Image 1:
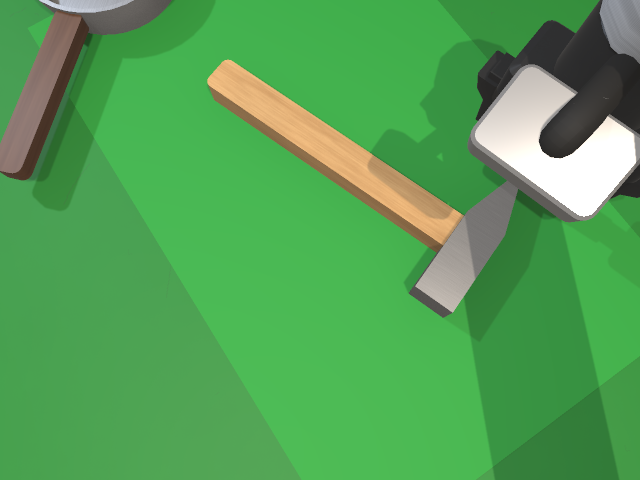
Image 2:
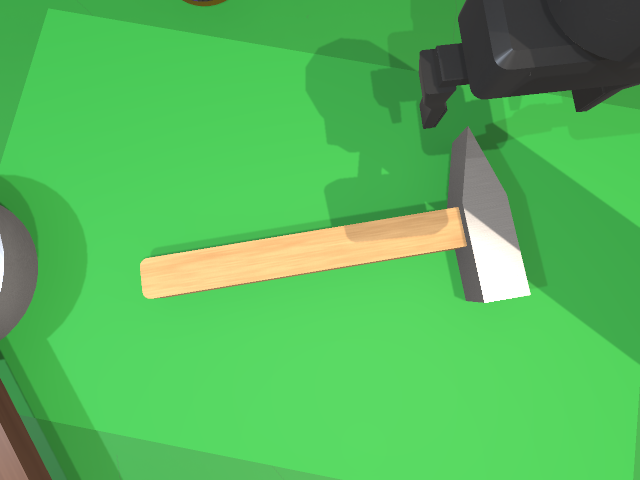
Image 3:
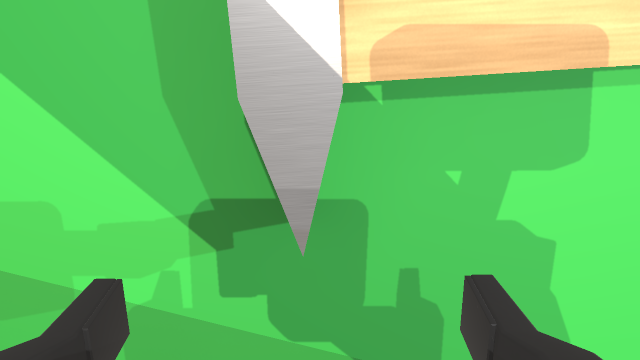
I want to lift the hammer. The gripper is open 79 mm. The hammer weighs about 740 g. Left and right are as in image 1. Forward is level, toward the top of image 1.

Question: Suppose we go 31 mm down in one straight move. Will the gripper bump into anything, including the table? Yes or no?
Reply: No
